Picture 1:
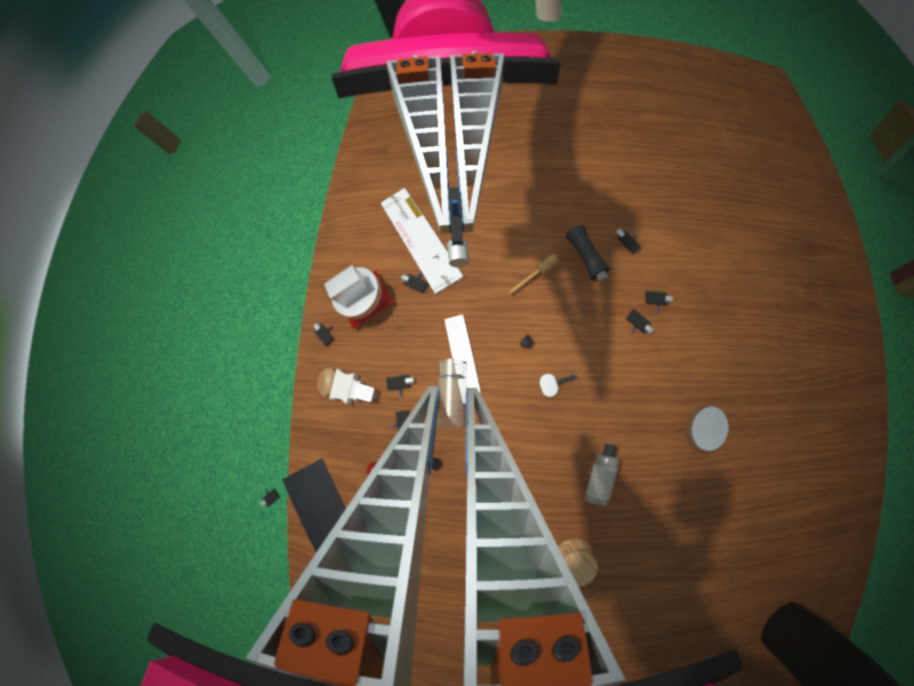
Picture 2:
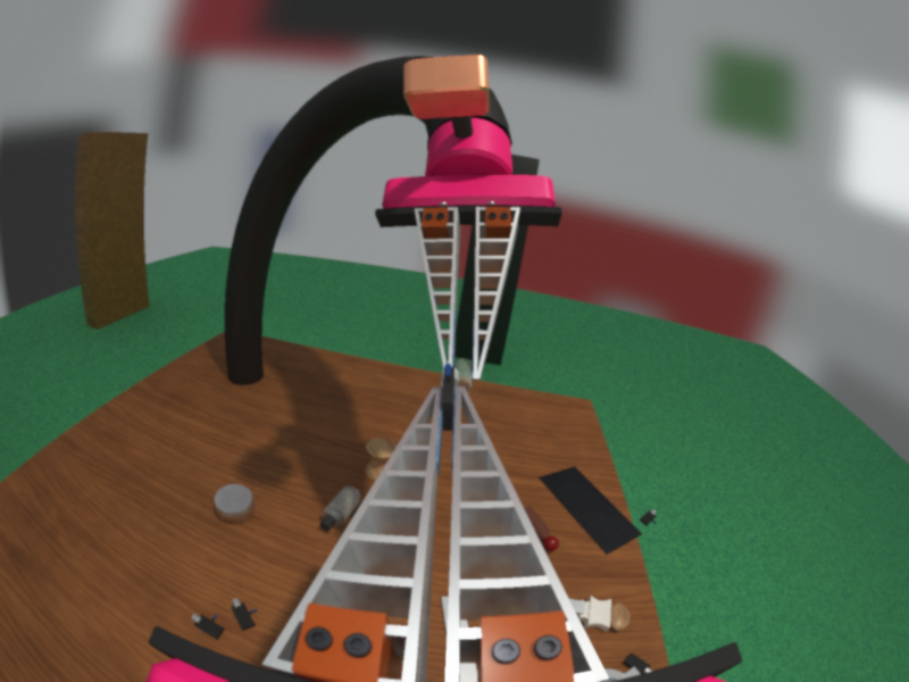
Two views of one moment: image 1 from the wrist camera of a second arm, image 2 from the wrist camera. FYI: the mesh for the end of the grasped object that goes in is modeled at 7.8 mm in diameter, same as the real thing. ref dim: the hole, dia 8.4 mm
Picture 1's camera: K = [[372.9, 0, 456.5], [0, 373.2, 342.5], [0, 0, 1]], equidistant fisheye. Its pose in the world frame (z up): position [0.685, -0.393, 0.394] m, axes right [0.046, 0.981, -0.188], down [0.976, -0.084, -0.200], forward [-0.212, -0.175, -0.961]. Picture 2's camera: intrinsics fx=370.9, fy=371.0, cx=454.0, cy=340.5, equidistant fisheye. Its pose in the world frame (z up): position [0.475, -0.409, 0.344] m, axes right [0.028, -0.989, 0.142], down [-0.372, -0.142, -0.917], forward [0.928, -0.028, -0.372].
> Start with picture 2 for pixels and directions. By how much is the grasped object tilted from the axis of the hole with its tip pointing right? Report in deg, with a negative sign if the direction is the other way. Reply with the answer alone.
-5
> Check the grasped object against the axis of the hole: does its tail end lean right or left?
right
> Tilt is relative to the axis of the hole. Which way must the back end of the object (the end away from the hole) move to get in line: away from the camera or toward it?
Toward it
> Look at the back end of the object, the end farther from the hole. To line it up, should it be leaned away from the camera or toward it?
Toward it
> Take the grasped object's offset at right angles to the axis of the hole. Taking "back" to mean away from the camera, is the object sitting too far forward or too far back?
too far forward
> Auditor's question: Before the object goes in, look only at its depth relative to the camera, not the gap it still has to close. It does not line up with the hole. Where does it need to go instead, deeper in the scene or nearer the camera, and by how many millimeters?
Deeper in the scene, 26.6 mm
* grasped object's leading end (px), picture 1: (458, 263)
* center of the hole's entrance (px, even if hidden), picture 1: (453, 361)
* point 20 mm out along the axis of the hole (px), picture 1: (454, 316)
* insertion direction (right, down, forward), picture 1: [-0.02, 0.97, -0.24]
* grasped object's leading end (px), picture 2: (450, 373)
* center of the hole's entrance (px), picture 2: (461, 388)
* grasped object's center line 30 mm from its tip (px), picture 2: (448, 414)
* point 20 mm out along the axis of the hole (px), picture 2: (458, 408)
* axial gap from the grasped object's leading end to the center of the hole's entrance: 32.2 mm
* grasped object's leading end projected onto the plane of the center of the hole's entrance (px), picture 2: (456, 344)
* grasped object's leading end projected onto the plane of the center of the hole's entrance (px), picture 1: (456, 346)
